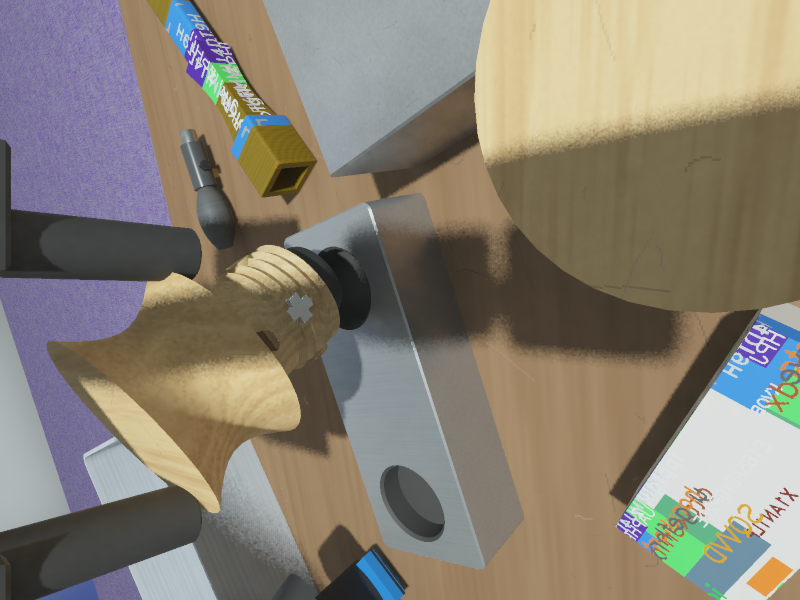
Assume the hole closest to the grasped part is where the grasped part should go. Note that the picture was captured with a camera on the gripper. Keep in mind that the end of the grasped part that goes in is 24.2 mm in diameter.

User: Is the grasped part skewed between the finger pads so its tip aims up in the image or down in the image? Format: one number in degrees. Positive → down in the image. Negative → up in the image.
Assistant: -36

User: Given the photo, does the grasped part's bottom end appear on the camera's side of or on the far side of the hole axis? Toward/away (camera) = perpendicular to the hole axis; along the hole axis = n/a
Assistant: far side

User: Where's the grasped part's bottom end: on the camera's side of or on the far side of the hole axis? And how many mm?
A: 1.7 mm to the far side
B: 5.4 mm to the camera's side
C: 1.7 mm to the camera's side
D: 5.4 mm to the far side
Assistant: A

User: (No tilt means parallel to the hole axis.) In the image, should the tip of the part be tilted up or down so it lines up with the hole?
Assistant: down

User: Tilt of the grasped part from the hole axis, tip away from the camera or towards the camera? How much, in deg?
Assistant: 4° towards

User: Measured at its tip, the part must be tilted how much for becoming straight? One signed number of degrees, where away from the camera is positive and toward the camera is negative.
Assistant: +4°
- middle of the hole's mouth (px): [339, 289]
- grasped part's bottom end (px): [312, 278]
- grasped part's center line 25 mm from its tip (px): [255, 328]
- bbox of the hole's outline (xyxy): [313, 250, 368, 327]
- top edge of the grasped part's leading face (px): [291, 247]
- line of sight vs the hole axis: 50°
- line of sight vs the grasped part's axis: 58°
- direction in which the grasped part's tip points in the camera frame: [0.55, -0.58, 0.60]
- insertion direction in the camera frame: [0.64, -0.26, 0.72]
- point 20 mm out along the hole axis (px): [289, 306]
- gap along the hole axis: 7.5 mm
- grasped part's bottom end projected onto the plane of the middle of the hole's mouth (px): [330, 273]
